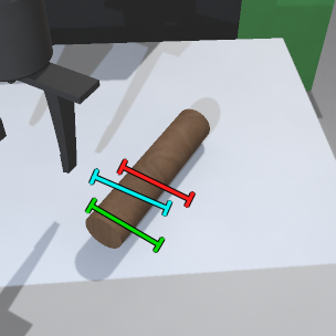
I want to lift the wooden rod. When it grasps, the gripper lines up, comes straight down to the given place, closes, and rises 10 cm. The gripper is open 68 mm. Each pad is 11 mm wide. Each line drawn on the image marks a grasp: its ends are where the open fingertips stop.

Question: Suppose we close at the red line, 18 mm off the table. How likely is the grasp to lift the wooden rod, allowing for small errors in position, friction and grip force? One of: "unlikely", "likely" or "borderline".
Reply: likely
